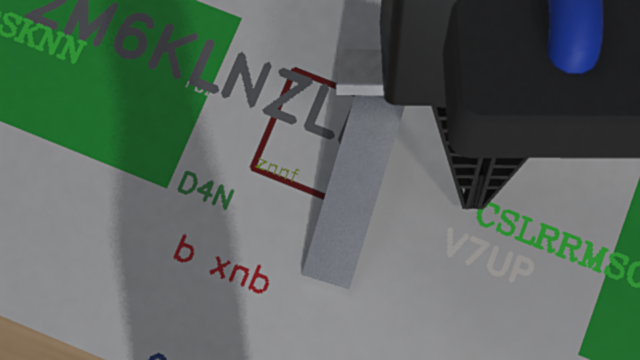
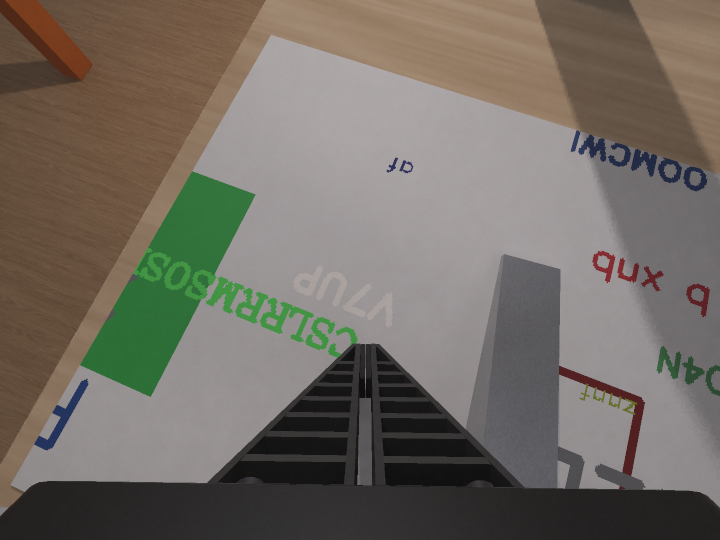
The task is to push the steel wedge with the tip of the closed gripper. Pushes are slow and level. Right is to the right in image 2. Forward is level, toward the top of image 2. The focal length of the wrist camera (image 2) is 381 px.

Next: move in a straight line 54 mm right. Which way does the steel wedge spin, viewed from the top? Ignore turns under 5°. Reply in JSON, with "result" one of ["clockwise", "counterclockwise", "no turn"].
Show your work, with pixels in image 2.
The push goes from (365, 352) to (515, 351).
In image 2, it goes mostly right.
The center of mass is at (513, 399).
The push's line passes above the center of mass.
Pushing right, above the center of mass, turns it clockwise.
Answer: {"result": "clockwise"}
